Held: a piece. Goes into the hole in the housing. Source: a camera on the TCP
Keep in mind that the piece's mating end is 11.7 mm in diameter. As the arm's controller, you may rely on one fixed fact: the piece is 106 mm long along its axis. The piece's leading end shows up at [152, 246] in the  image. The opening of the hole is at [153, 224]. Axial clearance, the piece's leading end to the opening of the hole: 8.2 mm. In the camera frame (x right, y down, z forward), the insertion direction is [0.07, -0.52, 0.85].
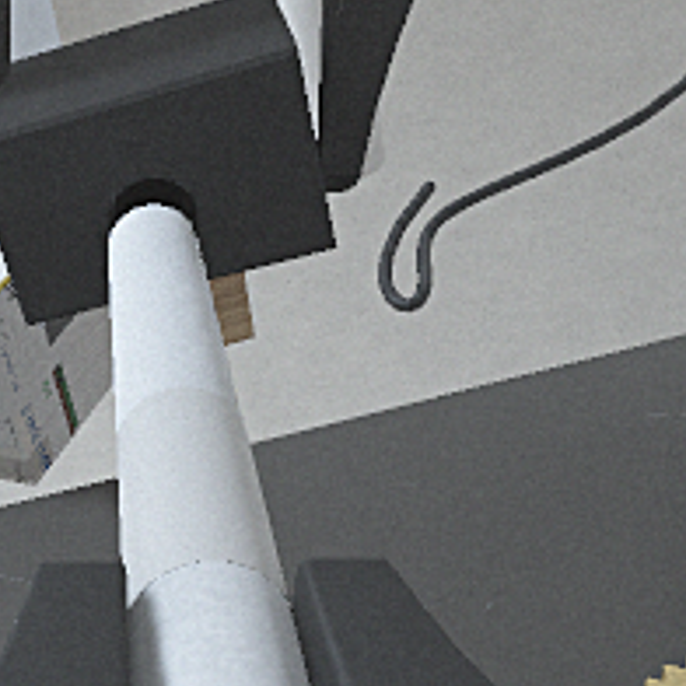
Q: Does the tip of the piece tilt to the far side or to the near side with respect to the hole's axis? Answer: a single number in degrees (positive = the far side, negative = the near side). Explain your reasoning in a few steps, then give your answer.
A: Tip at [152, 246]
50 mm back along its center line: [179, 430]
If it were straight, that would be at [142, 435]
The difference has a component of 6.0 px to the near side
At about 9.38 px/mm, that's 6.0 / 9.38 = 0.6 mm
Its rear end leans asin(0.6 / 50) = 1° that way, so its tip points to the far side
=> 1

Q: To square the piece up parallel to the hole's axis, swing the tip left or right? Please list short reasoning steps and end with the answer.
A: Tip at [152, 246]
50 mm back along its center line: [179, 430]
If it were straight, that would be at [142, 435]
The difference has a component of 37.2 px right
At about 10.78 px/mm, that's 37.2 / 10.78 = 3.5 mm
Its rear end leans asin(3.5 / 50) = 4° that way, so its tip points left
=> Right

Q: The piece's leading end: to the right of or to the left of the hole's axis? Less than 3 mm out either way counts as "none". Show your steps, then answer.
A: Tip at [152, 246], hole at [153, 224]
Gap along the axis ≈ 8.2 mm
Pushed straight in, it lands at [153, 225]
Its miss has a component of 0.2 px left
Scale that way ≈ 7.31 px/mm
Offset = 0.2 / 7.31 = 0.0 mm
=> none
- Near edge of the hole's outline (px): [156, 179]
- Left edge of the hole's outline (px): [109, 222]
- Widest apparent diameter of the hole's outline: 90 px
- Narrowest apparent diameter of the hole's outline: 87 px
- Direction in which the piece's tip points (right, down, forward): [0.00, -0.52, 0.86]
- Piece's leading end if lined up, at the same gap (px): [152, 245]
